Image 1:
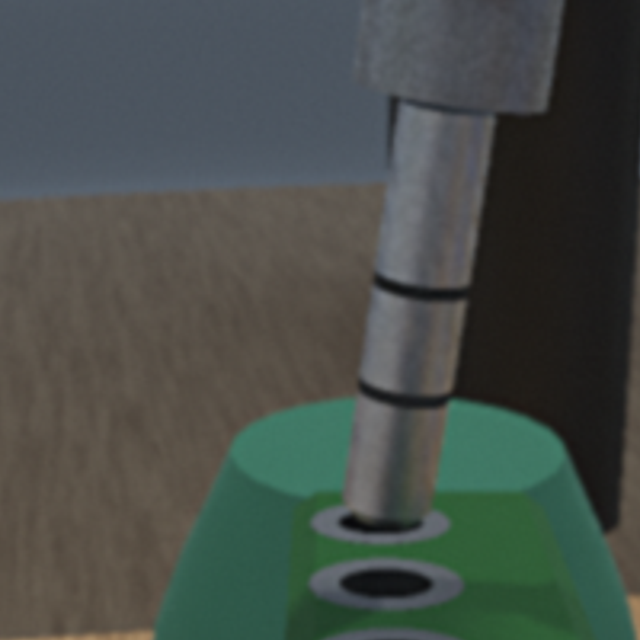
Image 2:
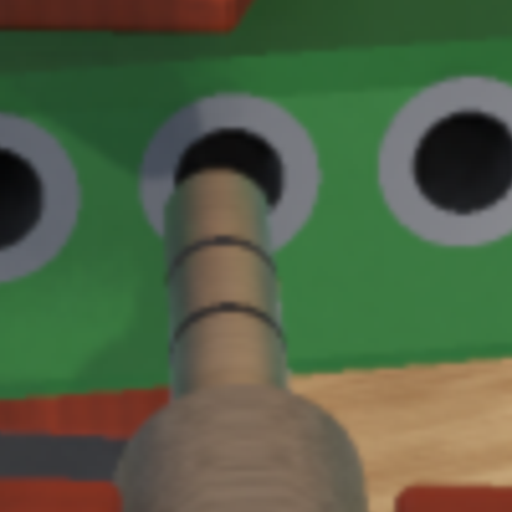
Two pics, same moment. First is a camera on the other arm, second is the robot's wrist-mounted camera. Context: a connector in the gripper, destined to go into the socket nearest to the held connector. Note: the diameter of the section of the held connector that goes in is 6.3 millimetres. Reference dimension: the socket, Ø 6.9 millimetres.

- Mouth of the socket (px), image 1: [386, 583]
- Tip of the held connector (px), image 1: [385, 515]
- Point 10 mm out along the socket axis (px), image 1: [387, 449]
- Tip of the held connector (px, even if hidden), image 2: [215, 210]
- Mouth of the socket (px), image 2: [229, 180]
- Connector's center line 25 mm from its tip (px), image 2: [235, 437]
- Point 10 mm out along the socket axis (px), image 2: [249, 238]
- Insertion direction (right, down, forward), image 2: [-0.05, -0.39, 0.92]
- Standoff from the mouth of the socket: 5.6 mm
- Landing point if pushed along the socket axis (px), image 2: [205, 178]
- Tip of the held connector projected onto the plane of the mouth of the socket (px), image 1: [384, 590]

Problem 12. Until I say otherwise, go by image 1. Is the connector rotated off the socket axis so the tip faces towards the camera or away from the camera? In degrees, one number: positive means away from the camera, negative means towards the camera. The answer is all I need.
4

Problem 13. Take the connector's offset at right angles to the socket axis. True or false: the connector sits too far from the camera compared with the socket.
False

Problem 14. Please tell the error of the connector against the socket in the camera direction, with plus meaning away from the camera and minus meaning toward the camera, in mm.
-1.5 mm

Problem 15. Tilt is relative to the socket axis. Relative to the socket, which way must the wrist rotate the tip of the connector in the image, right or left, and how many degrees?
Right, 8 degrees
